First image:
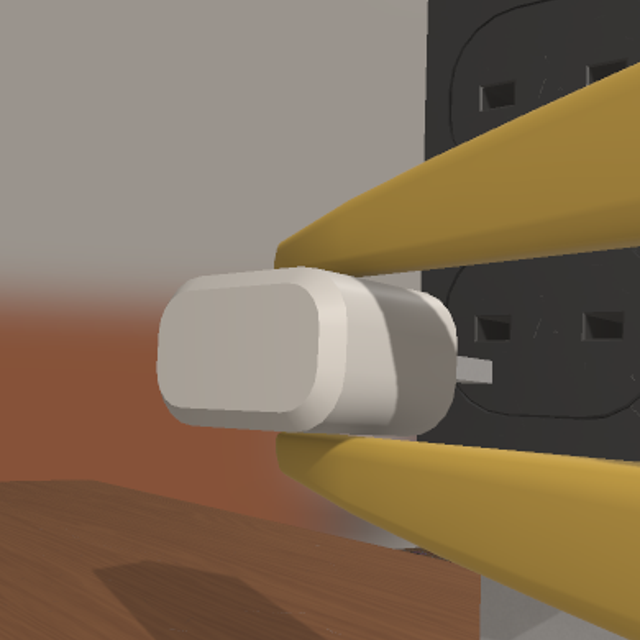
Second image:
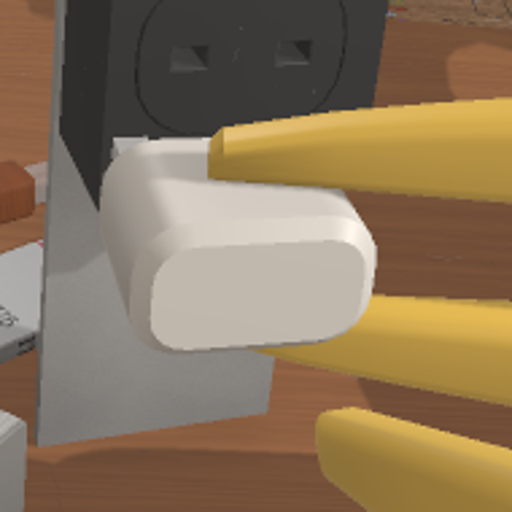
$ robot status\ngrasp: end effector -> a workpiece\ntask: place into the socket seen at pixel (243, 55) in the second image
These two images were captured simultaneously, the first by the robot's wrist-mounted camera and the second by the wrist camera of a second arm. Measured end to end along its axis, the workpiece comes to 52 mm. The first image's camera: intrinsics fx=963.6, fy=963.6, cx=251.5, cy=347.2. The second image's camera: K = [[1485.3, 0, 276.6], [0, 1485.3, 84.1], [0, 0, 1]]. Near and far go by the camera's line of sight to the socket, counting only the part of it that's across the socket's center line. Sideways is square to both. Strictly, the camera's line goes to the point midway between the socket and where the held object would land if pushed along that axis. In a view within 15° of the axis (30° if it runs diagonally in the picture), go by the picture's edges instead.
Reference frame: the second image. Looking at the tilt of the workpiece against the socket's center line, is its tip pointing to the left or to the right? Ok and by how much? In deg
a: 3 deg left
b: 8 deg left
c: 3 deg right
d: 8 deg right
c

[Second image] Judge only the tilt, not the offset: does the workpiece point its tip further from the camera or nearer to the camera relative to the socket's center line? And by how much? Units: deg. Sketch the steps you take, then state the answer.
If it were straight, the workpiece would be seen about 34° from end-on
It's seen about 30° from end-on
Its back end leans 34 - 30 = 4° nearer to the camera, so its tip points further from the camera
Answer: 4 deg further

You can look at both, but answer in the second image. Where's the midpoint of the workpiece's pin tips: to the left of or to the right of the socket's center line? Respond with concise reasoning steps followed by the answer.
Tip at (186, 143), socket at (243, 55)
Gap along the axis ≈ 16.8 mm
Pushed straight in, it lands at (161, 103)
Its miss has a component of 94.5 px to the left
Scale that way ≈ 5.08 px/mm
Offset = 94.5 / 5.08 = 18.6 mm
Answer: Left
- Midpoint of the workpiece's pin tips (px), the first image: (427, 371)
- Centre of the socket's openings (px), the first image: (545, 327)
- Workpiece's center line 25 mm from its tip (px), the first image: (344, 361)
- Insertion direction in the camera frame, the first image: [0.63, 0.06, 0.77]
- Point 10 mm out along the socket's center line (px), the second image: (260, 77)
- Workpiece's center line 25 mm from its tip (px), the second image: (218, 209)
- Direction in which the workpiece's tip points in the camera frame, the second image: [-0.27, -0.42, 0.87]
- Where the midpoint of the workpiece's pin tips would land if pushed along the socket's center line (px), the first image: (468, 375)

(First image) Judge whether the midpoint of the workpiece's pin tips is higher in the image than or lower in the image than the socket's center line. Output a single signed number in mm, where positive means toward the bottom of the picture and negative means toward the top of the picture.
+11.4

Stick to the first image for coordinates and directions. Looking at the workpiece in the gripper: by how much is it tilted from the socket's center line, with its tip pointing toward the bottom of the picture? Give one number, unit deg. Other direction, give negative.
+1
